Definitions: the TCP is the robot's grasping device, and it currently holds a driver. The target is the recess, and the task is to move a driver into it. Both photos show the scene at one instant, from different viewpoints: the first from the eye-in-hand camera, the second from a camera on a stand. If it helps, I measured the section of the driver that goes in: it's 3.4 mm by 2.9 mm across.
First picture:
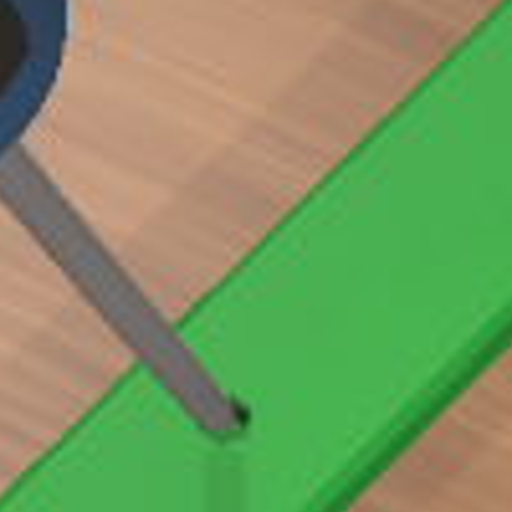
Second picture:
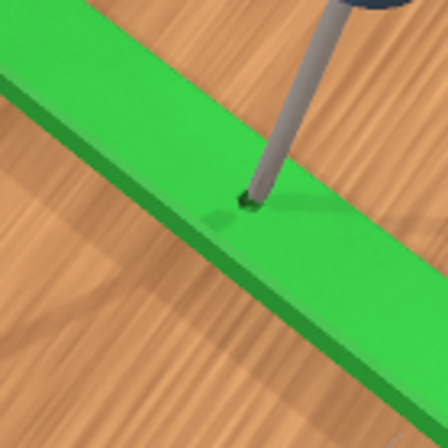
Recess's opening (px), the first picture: (224, 419)
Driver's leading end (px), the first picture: (214, 414)
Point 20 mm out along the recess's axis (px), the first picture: (217, 312)
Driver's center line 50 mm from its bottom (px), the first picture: (33, 199)
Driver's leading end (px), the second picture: (257, 192)
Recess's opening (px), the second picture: (250, 200)
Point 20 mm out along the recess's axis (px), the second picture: (260, 115)
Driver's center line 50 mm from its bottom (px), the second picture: (326, 36)
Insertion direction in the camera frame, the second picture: [0.02, 0.70, 0.71]
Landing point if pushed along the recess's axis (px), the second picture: (256, 204)
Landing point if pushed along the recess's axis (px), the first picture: (215, 428)

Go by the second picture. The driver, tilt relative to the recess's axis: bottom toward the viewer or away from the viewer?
Away

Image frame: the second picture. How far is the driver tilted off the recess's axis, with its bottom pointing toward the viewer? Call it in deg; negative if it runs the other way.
-11.2

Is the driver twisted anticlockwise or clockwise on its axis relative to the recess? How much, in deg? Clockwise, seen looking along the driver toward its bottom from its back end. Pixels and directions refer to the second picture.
Hard to tell from this view: probably between 4.0 deg clockwise and 27.0 deg anticlockwise. I'd look again from closer, or from another side.

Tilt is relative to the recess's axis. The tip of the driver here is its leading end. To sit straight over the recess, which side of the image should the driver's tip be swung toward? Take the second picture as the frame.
Right
